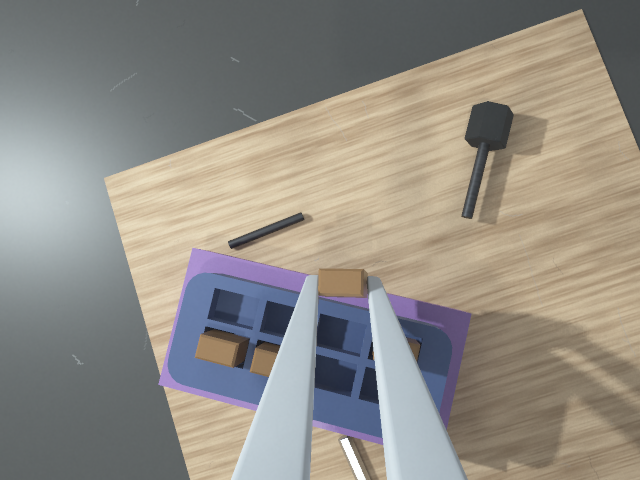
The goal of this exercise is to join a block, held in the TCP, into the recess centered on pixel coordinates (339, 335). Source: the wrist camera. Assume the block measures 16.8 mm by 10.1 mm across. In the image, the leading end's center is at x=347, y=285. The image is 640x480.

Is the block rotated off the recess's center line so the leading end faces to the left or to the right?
Right

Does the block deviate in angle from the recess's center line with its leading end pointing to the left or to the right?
Right

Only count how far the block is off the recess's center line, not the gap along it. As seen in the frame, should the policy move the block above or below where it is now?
Below

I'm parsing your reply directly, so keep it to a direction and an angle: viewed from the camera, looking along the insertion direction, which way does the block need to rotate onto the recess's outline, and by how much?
clockwise 12°

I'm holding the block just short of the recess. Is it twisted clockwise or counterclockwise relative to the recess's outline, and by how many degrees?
Counterclockwise, 12 degrees.

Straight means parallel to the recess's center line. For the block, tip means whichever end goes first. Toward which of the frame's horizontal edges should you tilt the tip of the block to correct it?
Toward the top edge

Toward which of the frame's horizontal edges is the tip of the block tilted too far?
Toward the bottom edge

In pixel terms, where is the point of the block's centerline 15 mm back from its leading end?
x=342, y=283

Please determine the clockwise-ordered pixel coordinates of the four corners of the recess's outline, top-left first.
x=320, y=313, x=367, y=324, x=359, y=357, x=312, y=345

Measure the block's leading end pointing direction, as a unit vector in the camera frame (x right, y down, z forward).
[0.17, 0.14, 0.98]

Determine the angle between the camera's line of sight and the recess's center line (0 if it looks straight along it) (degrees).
7°

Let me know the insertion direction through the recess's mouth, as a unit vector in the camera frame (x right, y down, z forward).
[0.09, 0.08, 0.99]

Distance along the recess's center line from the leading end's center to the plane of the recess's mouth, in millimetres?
Hard to tell when looking along the axis: about 3 to 26 mm. A side view would settle it.

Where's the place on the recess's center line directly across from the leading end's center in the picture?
x=338, y=337

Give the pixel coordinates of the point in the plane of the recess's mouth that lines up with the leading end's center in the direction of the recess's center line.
x=347, y=284
